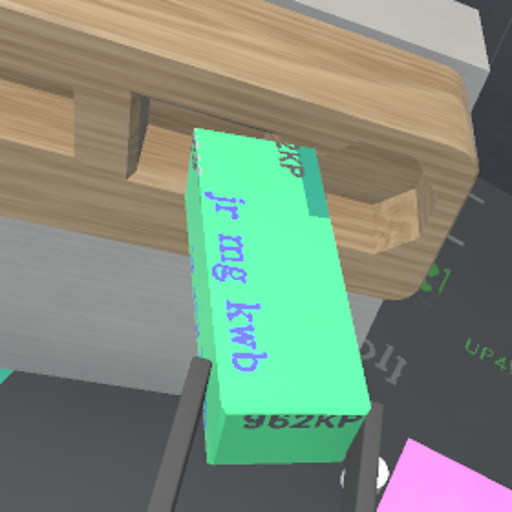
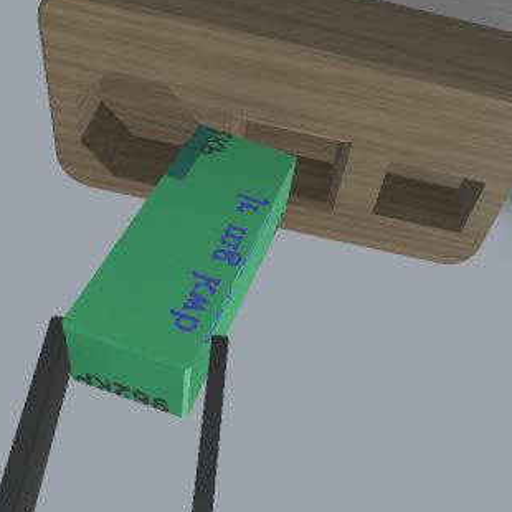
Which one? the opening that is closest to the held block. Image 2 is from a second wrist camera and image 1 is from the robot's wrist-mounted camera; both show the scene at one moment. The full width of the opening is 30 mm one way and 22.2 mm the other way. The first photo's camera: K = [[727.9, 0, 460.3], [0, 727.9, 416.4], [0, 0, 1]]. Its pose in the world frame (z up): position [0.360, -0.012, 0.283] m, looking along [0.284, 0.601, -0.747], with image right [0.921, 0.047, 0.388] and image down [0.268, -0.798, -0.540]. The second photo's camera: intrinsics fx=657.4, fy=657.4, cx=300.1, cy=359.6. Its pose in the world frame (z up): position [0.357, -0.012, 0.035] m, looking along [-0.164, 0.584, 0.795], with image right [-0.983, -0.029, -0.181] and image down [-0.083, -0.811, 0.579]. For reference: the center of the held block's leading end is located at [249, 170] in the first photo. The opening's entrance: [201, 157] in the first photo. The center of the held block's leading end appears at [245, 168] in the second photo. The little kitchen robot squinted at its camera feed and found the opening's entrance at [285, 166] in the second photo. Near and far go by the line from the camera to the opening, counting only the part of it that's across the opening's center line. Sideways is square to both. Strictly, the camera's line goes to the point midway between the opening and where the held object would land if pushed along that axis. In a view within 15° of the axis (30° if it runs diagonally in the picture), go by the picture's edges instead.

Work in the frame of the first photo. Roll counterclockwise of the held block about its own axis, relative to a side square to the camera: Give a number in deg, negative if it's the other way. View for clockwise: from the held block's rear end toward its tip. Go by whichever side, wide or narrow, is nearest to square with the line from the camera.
-16
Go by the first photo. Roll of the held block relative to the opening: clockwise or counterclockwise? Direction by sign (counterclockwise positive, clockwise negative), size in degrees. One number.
0
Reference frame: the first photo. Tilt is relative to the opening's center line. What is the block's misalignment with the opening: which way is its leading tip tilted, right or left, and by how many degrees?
Left, 10 degrees
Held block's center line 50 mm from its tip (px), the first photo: [271, 324]
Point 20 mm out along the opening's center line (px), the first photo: [192, 211]
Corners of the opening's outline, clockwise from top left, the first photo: [140, 101], [270, 138], [254, 206], [134, 176]
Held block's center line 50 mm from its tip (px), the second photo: [178, 284]
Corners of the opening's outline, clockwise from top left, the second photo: [239, 122], [343, 146], [327, 206], [231, 185]
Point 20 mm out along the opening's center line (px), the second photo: [276, 211]
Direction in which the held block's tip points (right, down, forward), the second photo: [0.28, -0.75, 0.61]
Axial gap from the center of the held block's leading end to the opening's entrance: 2.4 mm
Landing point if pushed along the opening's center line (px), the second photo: [246, 163]
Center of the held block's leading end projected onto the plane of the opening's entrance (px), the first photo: [249, 164]
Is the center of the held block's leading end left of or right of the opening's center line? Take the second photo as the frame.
Left
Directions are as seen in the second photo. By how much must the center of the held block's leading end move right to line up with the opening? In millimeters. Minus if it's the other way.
11.3
